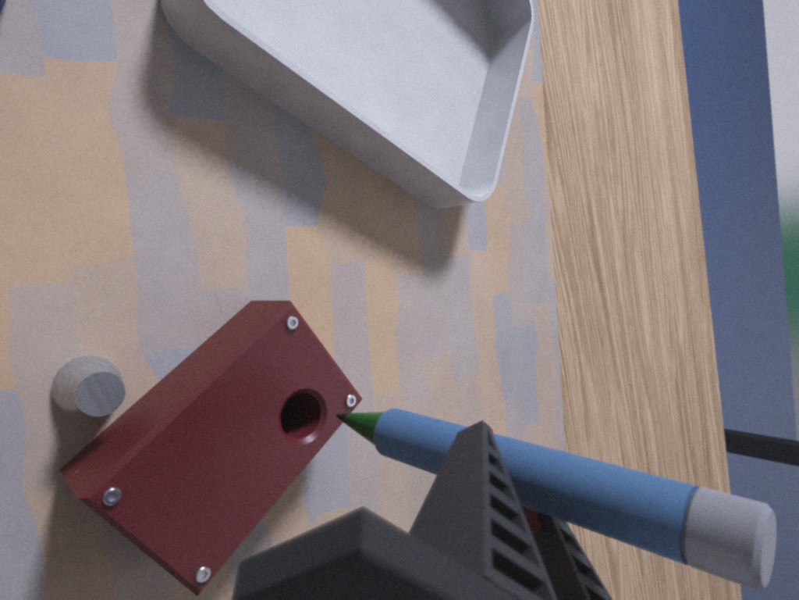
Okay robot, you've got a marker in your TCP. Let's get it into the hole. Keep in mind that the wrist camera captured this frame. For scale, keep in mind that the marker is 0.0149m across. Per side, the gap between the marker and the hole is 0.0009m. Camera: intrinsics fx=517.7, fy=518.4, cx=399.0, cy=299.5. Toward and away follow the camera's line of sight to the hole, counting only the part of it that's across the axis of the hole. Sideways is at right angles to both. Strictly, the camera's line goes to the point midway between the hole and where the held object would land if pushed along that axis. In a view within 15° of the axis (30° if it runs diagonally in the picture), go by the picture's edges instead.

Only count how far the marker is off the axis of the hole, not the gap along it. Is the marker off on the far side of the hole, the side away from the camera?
Yes

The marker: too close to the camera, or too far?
Too far

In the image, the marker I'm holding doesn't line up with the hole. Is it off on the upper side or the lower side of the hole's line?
upper

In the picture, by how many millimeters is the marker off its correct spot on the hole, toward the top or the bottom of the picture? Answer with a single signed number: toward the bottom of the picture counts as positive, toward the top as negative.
-3.8 mm

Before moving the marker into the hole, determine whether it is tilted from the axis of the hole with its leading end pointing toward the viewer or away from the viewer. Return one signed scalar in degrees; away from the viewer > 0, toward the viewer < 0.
-4

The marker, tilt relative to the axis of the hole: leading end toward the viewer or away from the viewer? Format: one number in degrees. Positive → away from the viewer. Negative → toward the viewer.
-4

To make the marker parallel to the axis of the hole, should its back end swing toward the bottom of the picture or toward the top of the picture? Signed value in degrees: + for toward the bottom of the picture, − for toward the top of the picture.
0

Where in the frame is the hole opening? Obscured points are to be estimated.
(303, 416)

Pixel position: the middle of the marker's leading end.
(338, 415)

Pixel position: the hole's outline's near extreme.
(284, 410)

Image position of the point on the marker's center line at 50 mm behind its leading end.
(450, 450)

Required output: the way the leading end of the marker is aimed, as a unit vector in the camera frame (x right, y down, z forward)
[-0.70, -0.03, 0.71]

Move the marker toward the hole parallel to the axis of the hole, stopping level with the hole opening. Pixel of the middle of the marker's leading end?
(316, 409)

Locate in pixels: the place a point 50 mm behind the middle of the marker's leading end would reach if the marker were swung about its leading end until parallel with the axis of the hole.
(442, 446)
